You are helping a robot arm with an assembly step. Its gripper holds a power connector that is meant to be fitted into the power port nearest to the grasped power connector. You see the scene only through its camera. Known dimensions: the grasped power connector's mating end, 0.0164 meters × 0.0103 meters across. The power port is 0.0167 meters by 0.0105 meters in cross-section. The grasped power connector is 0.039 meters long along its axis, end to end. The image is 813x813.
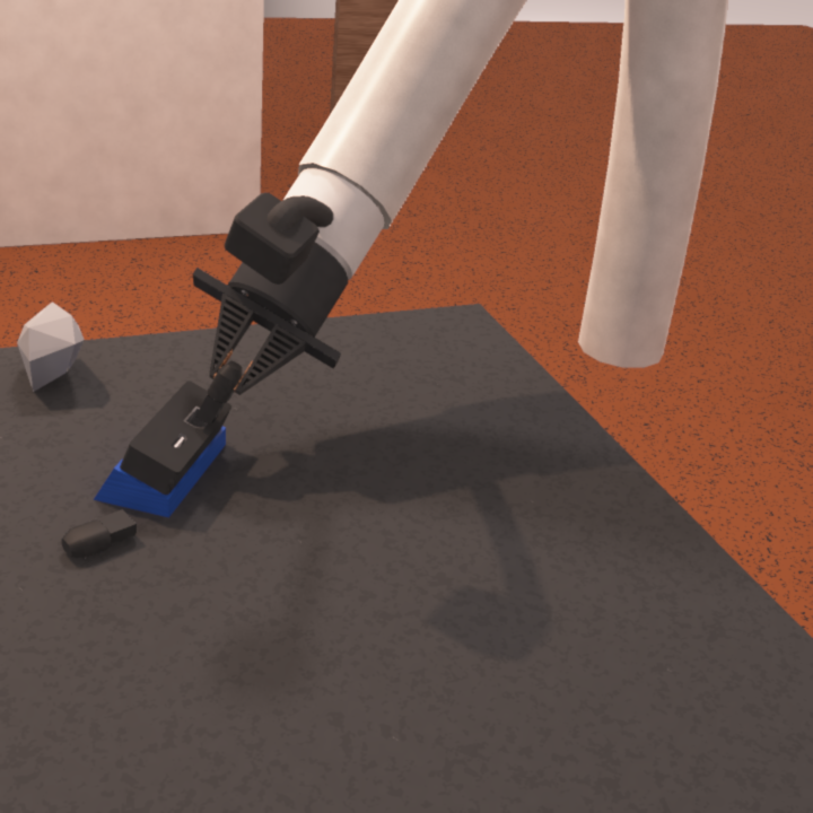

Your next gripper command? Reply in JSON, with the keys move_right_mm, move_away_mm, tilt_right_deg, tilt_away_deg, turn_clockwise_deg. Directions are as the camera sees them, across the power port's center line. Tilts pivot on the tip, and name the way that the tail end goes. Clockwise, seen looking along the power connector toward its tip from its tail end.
{"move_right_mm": -3.9, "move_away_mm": 0.6, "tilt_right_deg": -3, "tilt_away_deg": -16, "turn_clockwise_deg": 0}
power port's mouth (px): (198, 418)
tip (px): (206, 417)
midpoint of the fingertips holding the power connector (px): (224, 384)
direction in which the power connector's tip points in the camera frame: [-0.50, 0.82, 0.28]
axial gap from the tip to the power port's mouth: 4 mm
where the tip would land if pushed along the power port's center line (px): (204, 422)
